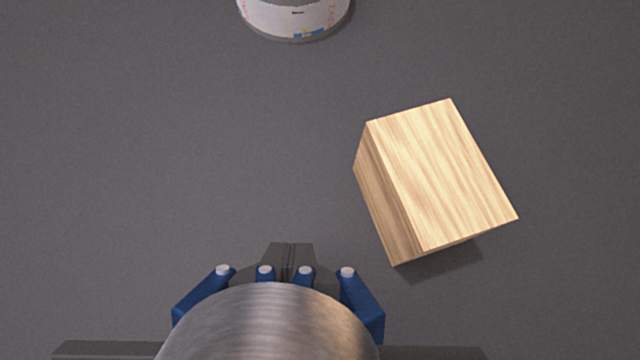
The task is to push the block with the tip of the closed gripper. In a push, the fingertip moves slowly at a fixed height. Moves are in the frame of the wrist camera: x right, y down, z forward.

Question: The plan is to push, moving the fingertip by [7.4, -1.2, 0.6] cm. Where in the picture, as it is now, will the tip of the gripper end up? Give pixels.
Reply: [449, 230]

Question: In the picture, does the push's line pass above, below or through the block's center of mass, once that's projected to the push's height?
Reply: Below it

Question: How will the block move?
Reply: It slides, and turns counterclockwise by about 45° (seen from above).

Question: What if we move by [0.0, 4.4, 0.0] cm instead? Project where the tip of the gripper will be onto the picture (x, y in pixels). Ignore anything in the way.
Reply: [291, 357]
